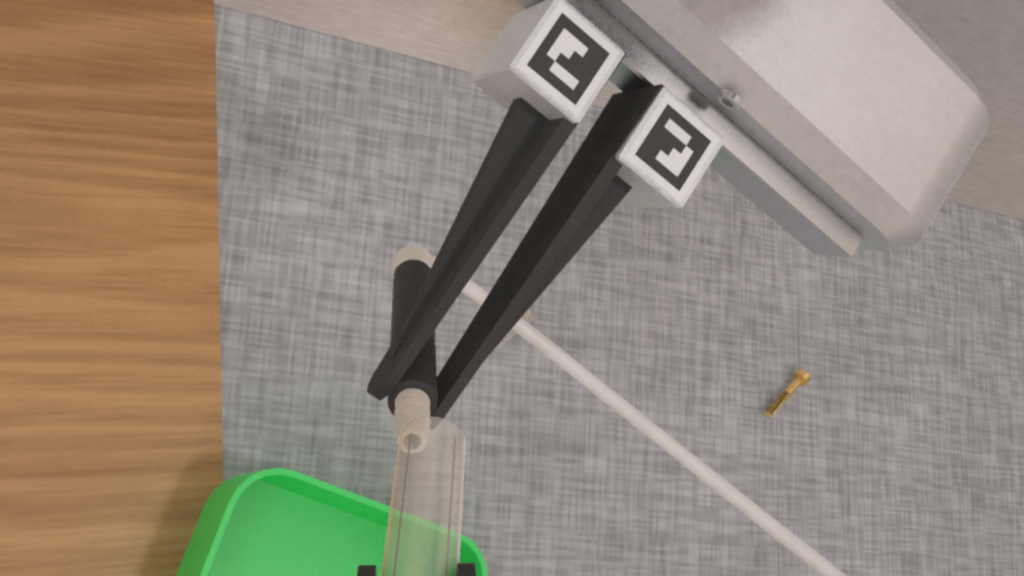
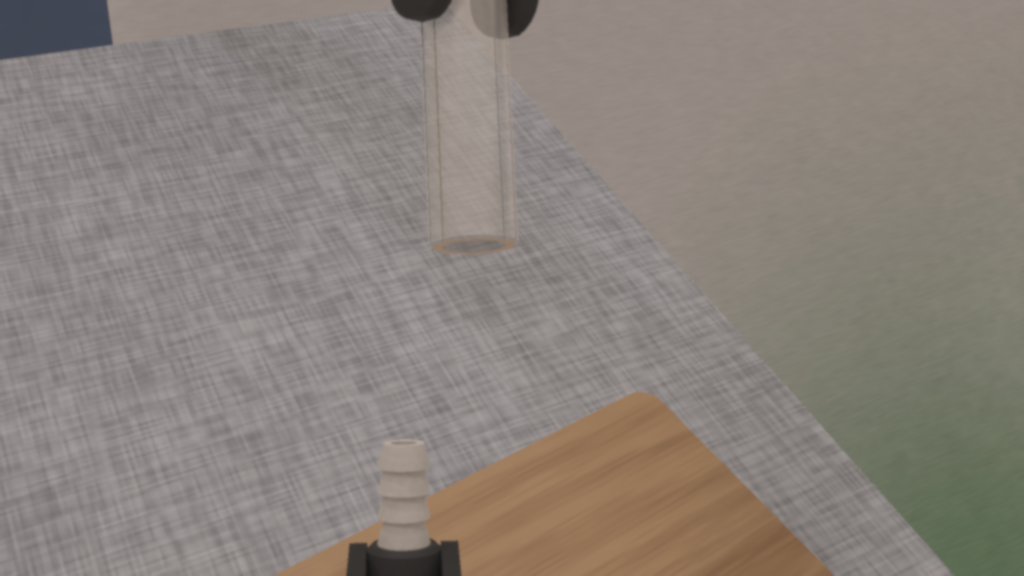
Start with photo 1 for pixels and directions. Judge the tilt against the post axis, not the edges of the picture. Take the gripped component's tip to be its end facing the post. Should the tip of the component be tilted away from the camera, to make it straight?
Yes
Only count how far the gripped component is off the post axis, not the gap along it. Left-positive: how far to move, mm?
3.3 mm
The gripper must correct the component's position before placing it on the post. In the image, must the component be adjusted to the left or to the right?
To the left
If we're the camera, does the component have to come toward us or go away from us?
away from us
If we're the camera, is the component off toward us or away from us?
toward us
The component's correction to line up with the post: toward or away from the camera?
Away
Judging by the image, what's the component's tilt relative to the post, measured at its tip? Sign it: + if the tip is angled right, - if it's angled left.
4°
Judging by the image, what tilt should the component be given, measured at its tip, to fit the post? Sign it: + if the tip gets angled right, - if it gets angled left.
-4°
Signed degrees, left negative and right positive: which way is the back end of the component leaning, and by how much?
-4°
